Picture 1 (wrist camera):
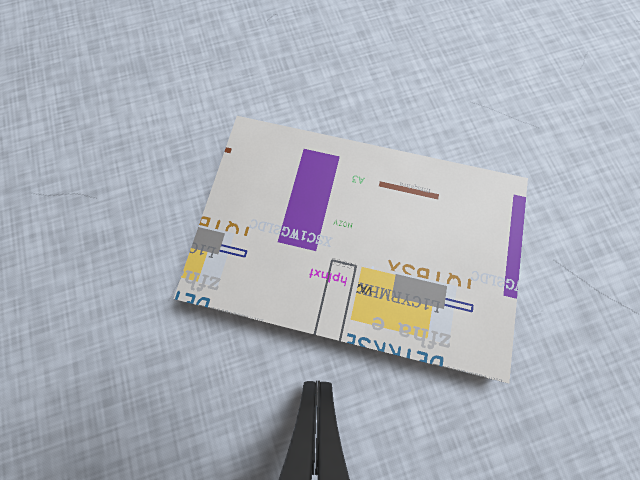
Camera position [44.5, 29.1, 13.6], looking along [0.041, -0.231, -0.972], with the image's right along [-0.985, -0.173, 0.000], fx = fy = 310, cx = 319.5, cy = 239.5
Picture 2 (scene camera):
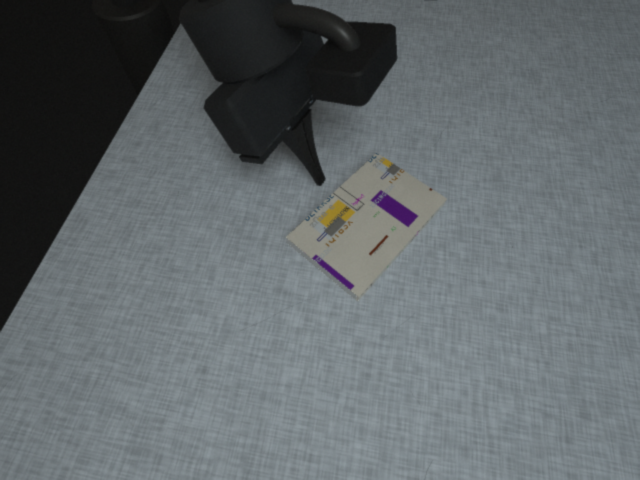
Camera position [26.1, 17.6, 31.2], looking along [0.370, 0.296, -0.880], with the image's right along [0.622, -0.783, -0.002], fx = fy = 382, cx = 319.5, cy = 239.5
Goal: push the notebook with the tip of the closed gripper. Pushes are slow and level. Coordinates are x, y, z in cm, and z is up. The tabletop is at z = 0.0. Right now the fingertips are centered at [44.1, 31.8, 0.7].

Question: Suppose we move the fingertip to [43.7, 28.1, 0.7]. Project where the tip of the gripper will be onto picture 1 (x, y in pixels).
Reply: [342, 292]

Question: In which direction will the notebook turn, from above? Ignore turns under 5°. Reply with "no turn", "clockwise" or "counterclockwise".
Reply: no turn

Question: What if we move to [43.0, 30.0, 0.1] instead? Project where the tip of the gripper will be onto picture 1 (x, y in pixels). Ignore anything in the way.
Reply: [351, 343]
